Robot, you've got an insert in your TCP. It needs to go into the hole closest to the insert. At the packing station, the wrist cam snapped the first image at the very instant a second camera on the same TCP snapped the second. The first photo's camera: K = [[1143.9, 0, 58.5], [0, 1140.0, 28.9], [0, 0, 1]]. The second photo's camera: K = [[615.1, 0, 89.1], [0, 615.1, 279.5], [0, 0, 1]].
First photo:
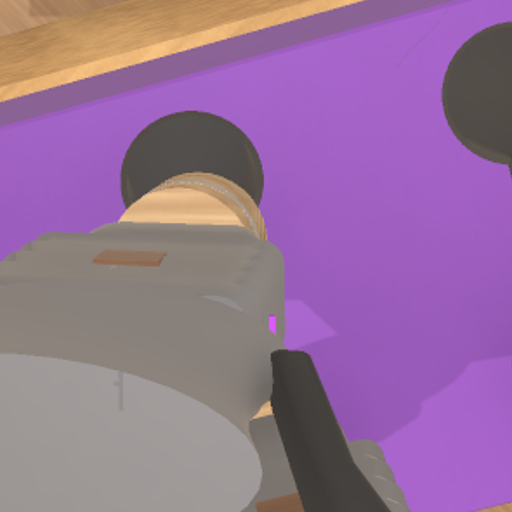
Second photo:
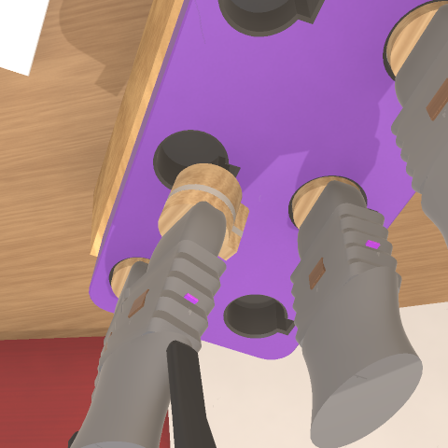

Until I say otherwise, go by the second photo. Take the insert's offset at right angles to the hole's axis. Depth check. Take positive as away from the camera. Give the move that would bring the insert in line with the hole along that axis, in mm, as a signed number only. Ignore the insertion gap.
-3
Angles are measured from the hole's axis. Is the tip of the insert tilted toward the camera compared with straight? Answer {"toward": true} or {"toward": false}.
{"toward": true}
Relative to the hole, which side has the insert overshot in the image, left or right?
Right
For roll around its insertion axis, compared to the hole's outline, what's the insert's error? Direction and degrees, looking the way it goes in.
Clockwise 14°
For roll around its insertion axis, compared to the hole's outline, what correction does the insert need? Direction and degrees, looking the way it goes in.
Counterclockwise 14°
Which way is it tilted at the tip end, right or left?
right
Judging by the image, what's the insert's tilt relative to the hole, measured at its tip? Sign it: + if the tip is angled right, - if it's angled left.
11°
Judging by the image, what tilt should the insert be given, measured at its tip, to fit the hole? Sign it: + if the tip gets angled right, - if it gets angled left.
-11°
